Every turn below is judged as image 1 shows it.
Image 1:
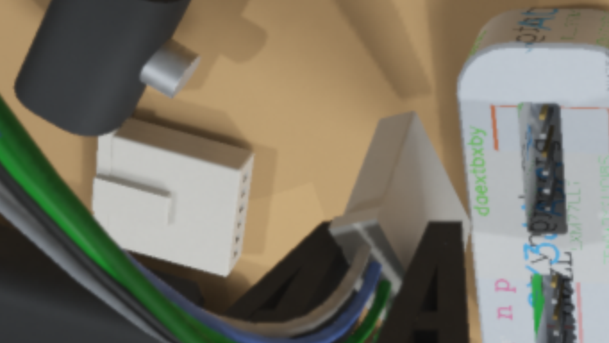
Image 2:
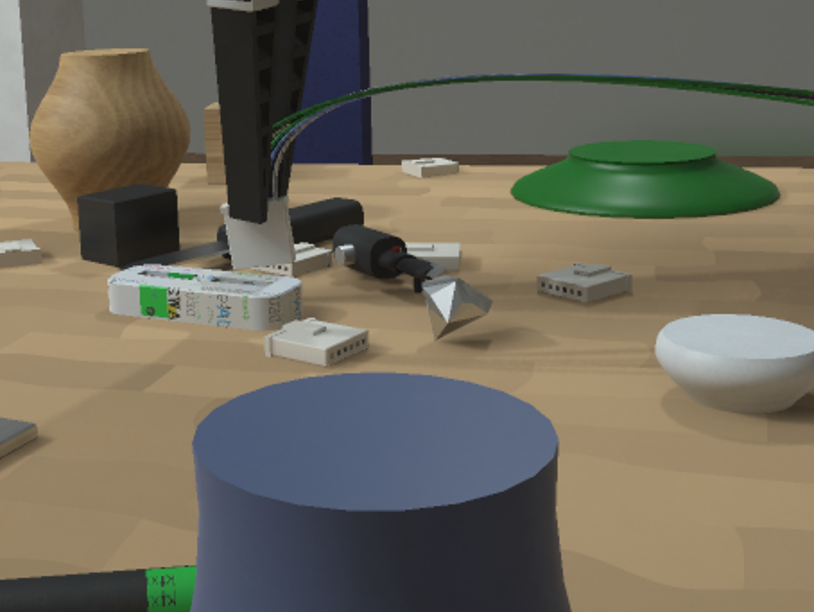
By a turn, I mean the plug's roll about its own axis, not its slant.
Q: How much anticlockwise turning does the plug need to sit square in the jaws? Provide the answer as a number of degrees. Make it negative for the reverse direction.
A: -16
